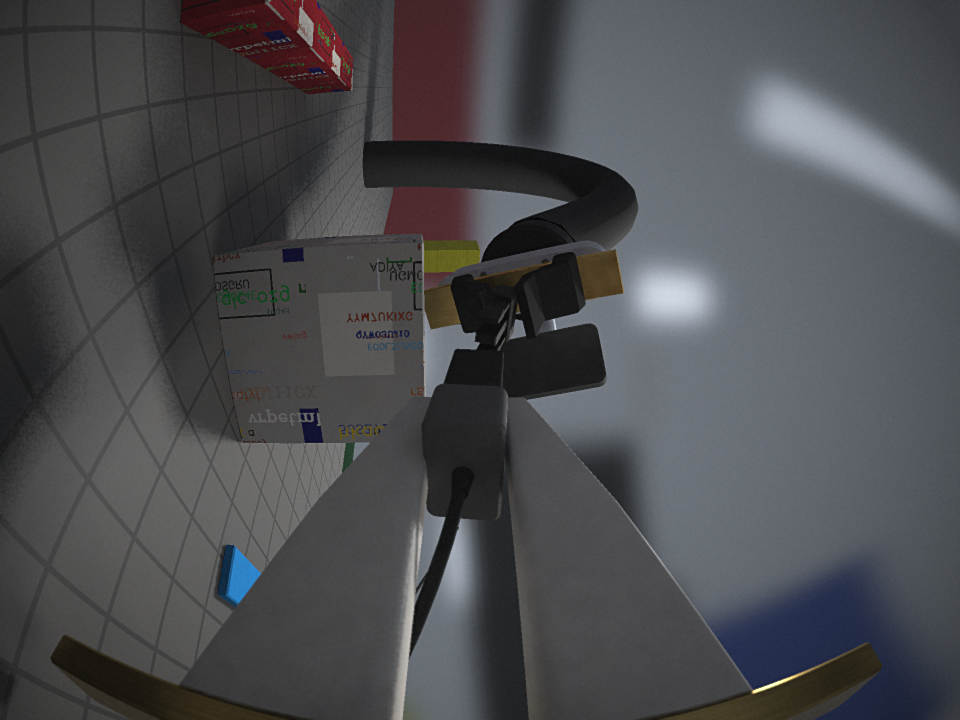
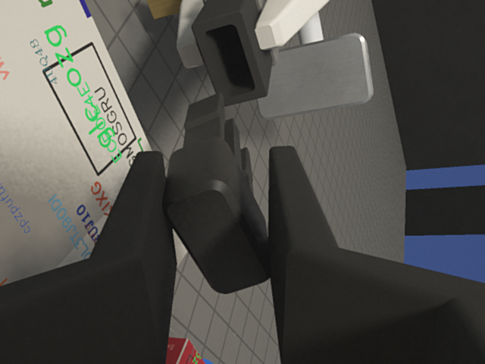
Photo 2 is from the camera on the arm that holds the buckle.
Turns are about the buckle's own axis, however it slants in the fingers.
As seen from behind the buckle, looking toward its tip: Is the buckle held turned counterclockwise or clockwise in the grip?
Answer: Counterclockwise

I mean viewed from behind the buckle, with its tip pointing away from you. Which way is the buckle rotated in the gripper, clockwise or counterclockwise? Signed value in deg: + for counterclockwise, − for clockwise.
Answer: 21

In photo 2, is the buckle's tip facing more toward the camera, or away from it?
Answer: Away
